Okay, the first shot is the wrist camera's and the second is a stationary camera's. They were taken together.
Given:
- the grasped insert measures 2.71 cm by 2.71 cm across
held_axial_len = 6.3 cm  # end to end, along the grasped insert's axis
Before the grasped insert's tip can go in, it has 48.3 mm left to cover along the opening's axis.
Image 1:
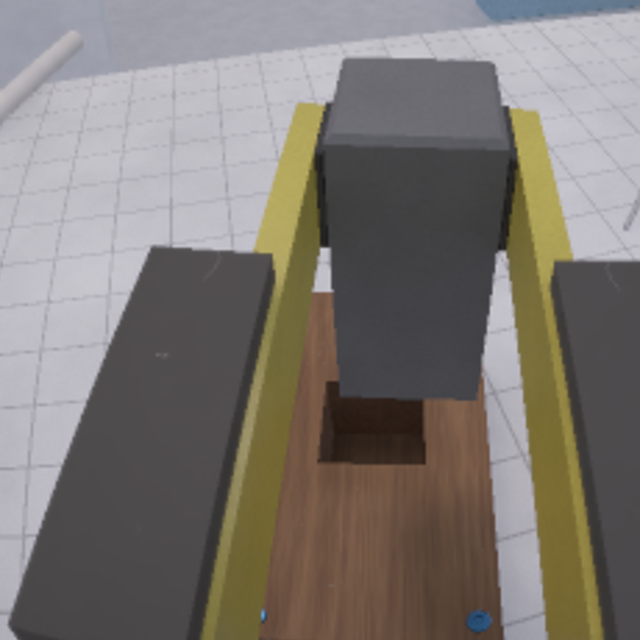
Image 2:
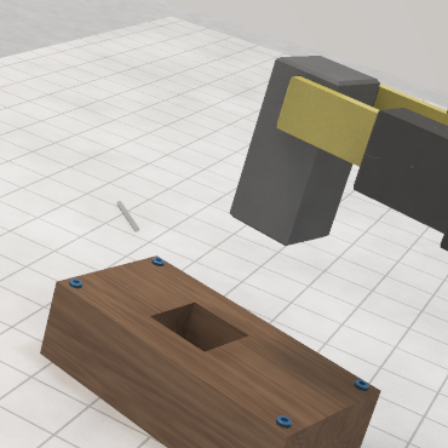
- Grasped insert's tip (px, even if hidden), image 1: [409, 351]
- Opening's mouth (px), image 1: [373, 421]
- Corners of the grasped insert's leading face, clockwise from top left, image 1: [355, 307], [465, 311], [470, 398], [346, 395]
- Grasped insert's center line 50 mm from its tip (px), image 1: [416, 158]
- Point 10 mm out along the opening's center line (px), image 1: [371, 400]
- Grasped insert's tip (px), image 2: [278, 227]
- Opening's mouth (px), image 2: [199, 326]
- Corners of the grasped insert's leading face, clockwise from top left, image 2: [232, 217], [271, 209], [323, 237], [285, 246]
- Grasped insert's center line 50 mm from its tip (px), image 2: [318, 101]
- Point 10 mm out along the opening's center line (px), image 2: [205, 303]
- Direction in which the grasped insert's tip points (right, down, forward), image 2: [-0.22, 0.91, 0.36]
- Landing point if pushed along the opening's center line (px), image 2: [244, 338]
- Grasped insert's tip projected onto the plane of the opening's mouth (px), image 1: [409, 466]

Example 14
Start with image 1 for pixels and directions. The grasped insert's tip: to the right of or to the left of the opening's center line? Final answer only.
Right

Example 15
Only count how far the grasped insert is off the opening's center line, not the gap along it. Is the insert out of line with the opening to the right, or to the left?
right

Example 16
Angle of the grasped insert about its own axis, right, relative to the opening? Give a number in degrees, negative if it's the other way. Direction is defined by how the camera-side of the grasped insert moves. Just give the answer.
-0.9

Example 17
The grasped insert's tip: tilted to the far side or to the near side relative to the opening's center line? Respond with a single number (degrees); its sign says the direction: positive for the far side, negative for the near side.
0.1

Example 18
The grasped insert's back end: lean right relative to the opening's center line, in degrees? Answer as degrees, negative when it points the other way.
1.3

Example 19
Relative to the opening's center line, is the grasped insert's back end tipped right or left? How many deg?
Right, 1.3 deg

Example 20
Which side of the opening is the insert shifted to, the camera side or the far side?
The camera side, 15 mm.

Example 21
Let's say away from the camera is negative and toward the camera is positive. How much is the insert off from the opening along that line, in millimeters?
+15 mm
